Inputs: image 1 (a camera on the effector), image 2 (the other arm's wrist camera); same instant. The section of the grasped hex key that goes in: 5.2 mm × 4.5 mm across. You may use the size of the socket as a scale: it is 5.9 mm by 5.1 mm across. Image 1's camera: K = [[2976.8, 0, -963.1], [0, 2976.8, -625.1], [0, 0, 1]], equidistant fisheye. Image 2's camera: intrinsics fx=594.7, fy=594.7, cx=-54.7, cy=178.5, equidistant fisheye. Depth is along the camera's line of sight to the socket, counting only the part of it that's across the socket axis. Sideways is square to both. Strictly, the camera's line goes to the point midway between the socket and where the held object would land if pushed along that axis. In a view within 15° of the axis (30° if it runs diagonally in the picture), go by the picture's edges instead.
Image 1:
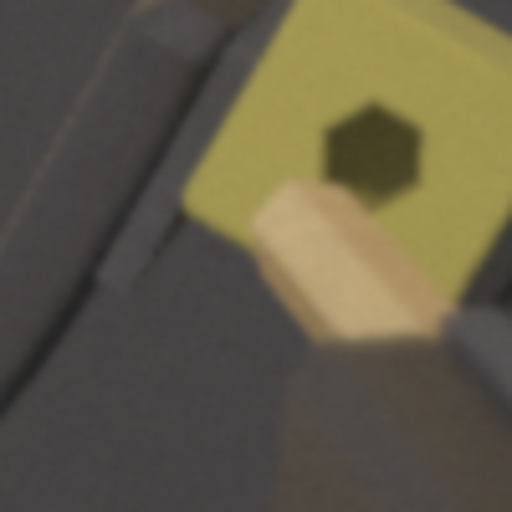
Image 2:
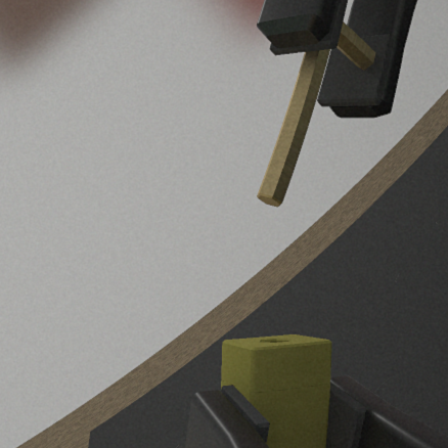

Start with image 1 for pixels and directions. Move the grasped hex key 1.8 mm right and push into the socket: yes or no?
No. Tilt the grasped hex key's tail end 22° left and 14° up in the image, pivoting on its leading end. Turn it 16° clockwise, as seen from its tail end. Then make that move, and slide it straight in.

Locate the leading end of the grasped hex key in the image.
x=300, y=227

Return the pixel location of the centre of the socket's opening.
x=372, y=160

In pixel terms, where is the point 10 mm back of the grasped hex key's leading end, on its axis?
x=371, y=312

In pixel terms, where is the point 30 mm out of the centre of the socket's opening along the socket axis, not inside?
x=329, y=239

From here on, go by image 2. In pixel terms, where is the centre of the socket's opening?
x=275, y=340

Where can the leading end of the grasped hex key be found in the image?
x=268, y=201

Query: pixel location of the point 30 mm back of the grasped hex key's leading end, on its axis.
x=315, y=57

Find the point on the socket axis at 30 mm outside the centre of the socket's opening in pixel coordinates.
x=270, y=167

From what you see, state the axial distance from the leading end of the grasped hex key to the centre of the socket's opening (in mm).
23.9 mm

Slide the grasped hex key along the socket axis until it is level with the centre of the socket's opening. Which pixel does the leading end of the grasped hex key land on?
x=271, y=341

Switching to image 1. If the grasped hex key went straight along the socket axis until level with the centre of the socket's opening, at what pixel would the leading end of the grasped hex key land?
x=338, y=166
